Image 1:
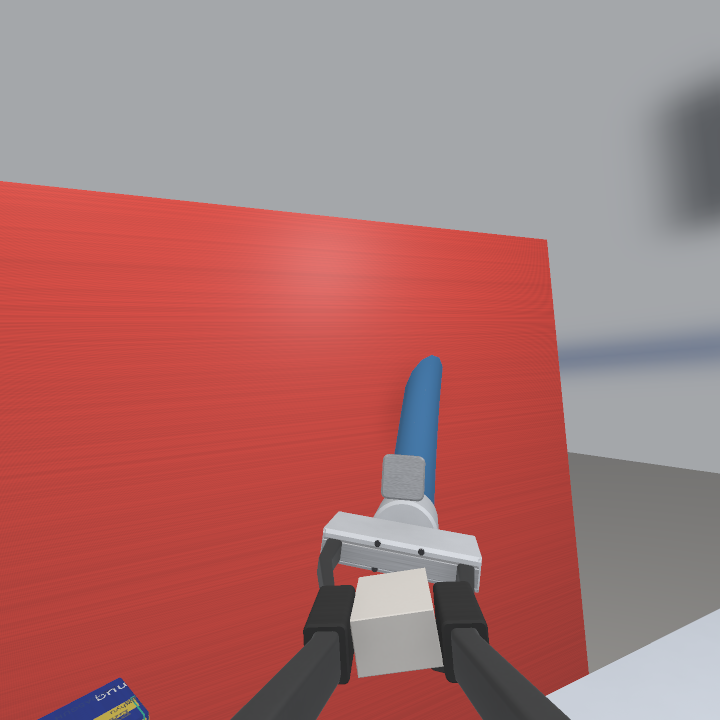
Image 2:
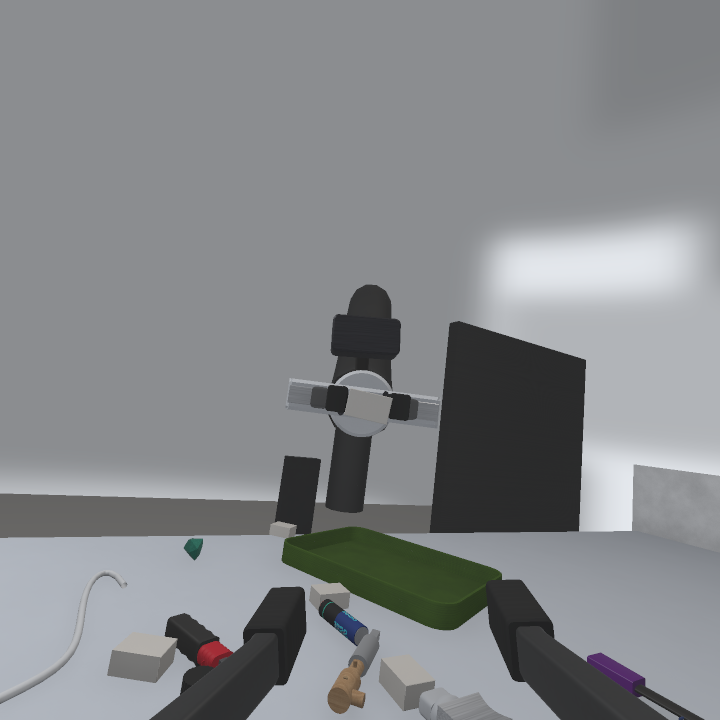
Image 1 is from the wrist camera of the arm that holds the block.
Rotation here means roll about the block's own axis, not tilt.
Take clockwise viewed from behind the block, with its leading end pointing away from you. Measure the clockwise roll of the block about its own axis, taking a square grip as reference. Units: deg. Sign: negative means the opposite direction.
-6
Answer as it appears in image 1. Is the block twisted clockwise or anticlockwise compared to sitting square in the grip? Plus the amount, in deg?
6 deg anticlockwise
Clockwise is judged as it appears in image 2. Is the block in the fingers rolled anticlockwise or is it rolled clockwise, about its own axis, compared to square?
Clockwise
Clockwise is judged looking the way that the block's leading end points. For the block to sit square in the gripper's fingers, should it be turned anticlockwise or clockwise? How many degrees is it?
6 deg clockwise
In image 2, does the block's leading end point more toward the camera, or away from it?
Toward
